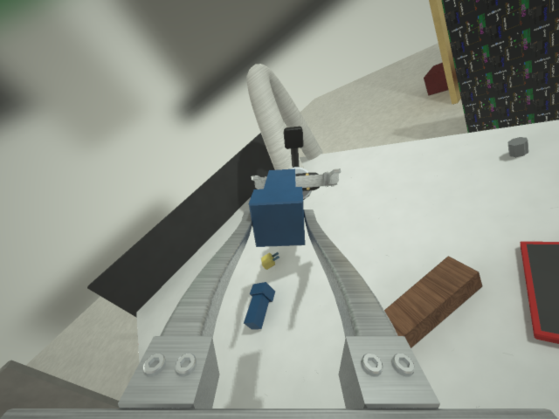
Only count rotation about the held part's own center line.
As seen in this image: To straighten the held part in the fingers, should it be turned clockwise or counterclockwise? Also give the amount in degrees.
clockwise, 5°

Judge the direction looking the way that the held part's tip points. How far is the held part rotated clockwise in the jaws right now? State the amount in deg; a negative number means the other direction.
-5
